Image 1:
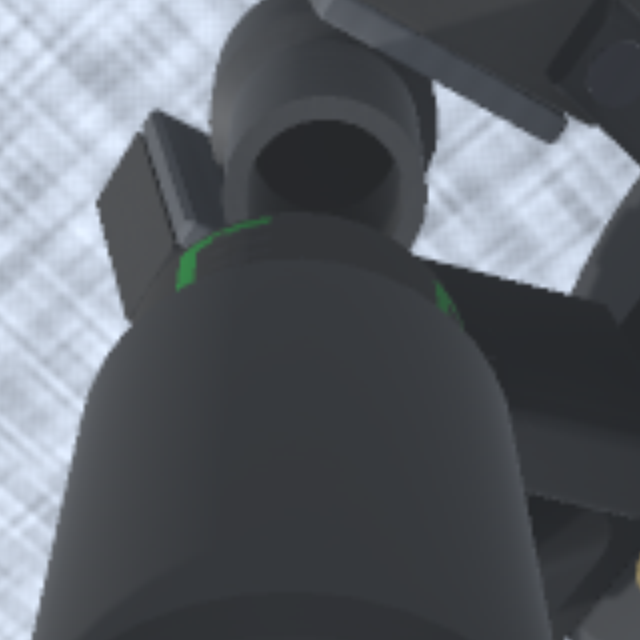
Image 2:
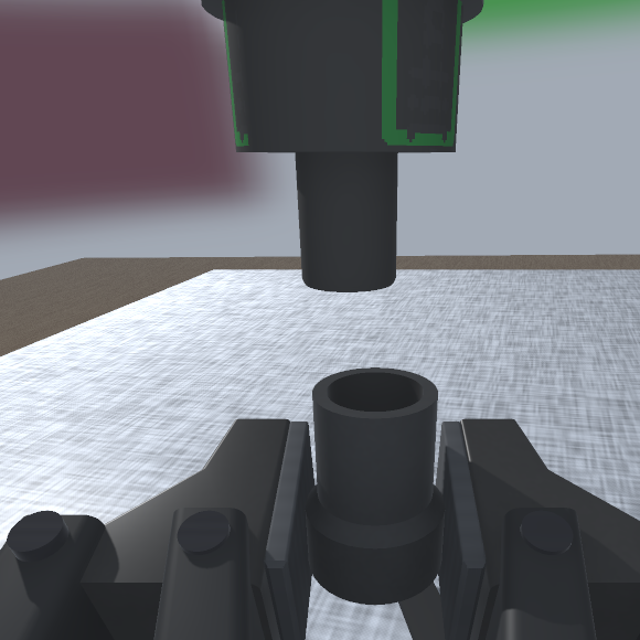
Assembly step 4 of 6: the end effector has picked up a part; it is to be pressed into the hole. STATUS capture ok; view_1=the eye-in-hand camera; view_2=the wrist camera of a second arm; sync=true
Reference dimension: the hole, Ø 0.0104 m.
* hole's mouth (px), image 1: [324, 198]
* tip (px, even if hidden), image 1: [298, 295]
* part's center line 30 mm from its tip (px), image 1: [294, 543]
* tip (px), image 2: [349, 282]
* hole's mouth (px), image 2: [375, 390]
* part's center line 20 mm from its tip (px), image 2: [344, 41]
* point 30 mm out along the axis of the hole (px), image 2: [375, 61]
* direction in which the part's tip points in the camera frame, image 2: [0.00, 0.91, 0.41]
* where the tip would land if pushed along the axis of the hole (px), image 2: [351, 388]
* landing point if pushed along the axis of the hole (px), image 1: [299, 226]
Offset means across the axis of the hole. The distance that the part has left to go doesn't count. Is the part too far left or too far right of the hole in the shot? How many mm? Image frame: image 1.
Left, 2 mm
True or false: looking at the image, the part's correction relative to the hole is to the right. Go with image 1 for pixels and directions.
True
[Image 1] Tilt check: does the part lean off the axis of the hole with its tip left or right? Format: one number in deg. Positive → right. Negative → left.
0.0
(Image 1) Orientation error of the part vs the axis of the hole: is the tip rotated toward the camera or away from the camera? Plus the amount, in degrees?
0.0°
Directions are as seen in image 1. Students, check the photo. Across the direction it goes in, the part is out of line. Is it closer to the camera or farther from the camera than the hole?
Farther
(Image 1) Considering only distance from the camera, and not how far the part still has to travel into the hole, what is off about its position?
It is too far from the camera
